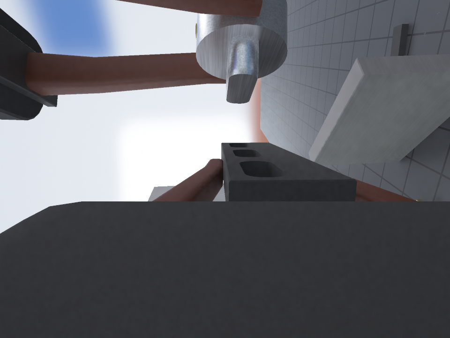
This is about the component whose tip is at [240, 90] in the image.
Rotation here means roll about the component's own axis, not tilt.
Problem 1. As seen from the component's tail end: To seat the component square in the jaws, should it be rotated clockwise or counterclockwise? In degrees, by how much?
0°
